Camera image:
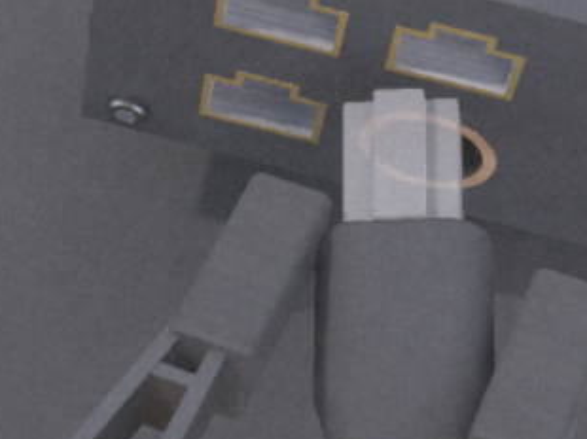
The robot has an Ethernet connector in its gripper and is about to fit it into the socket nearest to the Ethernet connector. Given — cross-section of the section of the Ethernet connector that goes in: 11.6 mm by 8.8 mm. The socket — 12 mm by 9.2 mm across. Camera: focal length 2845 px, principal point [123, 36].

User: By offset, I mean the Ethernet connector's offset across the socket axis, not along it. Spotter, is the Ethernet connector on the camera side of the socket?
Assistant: No
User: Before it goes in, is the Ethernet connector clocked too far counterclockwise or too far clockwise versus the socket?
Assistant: counterclockwise
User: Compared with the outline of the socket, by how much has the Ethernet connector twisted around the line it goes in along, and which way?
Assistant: Anticlockwise, 12.6°.
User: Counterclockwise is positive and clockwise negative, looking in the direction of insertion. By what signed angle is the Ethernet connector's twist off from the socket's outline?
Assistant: +12.6°
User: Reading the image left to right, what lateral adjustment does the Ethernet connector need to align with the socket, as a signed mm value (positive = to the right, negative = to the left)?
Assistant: +3.9 mm
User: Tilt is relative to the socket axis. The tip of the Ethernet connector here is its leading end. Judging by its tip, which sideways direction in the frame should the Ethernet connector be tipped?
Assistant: Right
